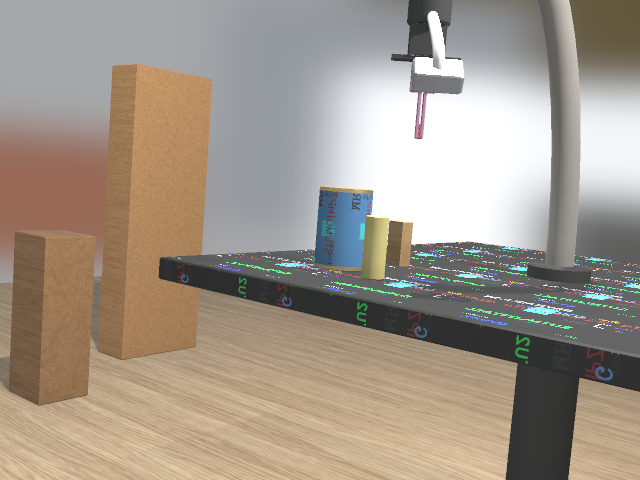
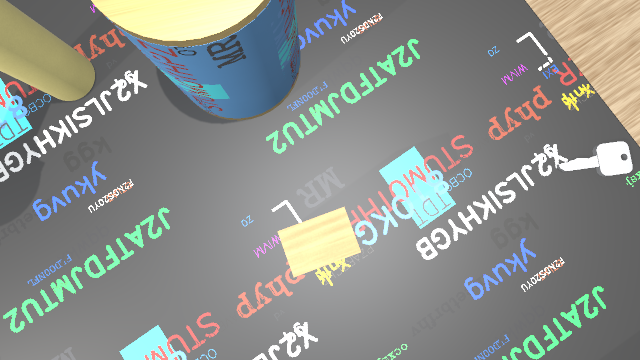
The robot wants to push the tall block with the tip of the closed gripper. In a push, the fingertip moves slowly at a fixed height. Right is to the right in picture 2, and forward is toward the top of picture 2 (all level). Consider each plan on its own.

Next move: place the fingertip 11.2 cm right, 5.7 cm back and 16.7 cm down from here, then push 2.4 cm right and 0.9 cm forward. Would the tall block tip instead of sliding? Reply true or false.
false

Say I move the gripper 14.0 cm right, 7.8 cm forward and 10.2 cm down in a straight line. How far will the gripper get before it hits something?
About 13.3 cm

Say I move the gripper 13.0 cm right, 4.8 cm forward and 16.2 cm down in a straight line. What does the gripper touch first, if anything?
The can
